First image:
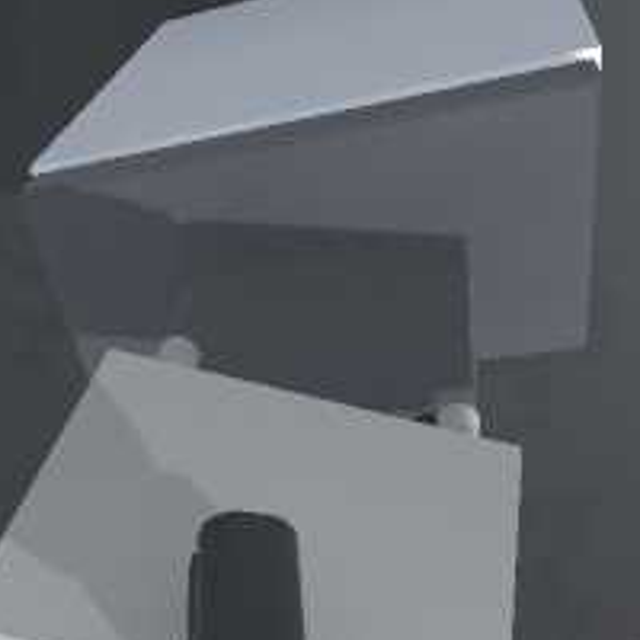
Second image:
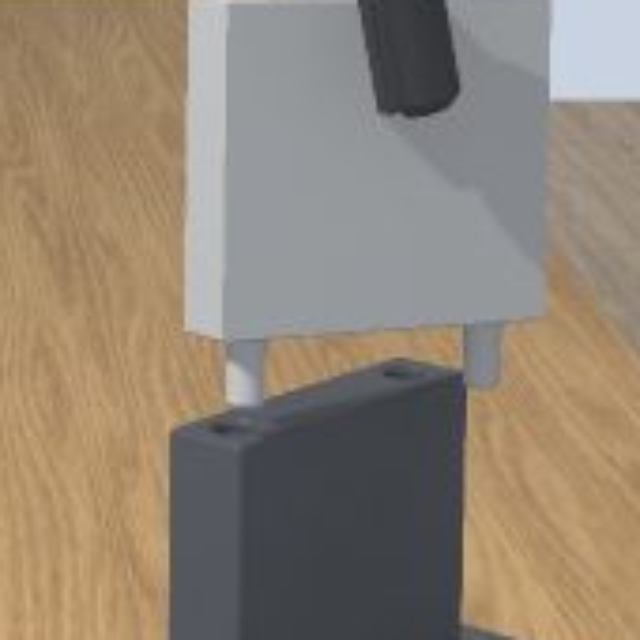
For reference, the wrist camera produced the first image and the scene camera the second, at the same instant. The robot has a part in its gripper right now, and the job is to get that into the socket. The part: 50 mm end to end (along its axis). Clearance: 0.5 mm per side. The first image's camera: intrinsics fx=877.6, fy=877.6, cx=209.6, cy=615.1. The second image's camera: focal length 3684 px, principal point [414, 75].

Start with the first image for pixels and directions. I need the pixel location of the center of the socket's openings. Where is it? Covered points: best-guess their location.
[295, 447]
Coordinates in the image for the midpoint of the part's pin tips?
[318, 383]
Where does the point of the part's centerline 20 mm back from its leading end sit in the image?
[285, 494]
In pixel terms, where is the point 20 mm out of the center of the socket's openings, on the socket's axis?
[275, 544]
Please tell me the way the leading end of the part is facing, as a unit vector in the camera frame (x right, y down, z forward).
[0.25, -0.75, 0.61]
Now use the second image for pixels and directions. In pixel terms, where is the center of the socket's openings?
[323, 399]
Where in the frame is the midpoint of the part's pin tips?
[365, 396]
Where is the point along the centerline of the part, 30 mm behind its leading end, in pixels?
[370, 157]
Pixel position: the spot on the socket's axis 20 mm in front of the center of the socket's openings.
[325, 246]
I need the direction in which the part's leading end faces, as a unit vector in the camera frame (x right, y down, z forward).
[-0.02, 1.00, 0.08]
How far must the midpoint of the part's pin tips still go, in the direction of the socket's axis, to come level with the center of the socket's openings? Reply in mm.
3.6 mm
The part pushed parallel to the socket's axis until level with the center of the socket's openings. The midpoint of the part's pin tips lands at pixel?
[365, 424]
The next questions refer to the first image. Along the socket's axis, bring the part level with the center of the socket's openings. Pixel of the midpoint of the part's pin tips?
[321, 368]
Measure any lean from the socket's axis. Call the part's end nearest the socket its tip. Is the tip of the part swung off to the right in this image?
Yes.
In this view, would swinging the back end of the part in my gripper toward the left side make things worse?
Yes
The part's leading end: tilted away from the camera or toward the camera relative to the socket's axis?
toward
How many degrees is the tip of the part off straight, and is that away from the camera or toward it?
5°, toward the camera
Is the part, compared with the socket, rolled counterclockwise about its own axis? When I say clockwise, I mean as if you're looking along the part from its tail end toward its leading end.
no
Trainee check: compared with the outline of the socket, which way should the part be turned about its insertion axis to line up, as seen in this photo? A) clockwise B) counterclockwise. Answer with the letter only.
B
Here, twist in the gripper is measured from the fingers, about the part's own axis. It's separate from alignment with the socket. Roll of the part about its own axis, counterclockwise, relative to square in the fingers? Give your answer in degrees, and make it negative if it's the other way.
3
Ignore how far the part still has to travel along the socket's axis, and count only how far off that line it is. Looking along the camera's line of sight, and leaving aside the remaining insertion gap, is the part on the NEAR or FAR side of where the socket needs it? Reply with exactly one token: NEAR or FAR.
NEAR
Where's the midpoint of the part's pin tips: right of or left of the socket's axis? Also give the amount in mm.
right, 1.2 mm
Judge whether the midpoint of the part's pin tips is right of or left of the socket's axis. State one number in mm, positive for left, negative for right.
-1.2
